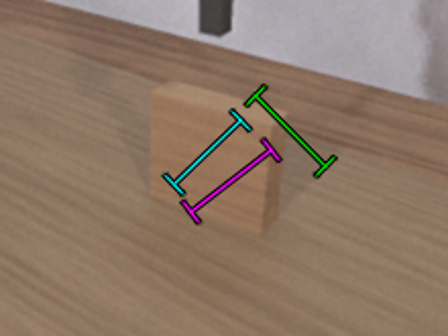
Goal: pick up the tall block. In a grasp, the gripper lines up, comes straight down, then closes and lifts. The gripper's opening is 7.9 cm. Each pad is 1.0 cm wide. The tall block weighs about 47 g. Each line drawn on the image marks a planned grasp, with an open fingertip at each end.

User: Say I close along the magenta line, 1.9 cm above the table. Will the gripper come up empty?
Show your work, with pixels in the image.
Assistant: Open fingertips: (190, 211) and (271, 150)
Way in: clear.
The fingers overlap it by 4.2 cm from their tips.
Width at the pads: 1.9 cm
Once gripped, the pads press on it head-on.
Weight: about 47 g
Center of mass: (215, 156), 1.0 cm horizontally from the middle of where it's gripped
The pads can hold that.
Answer: No.
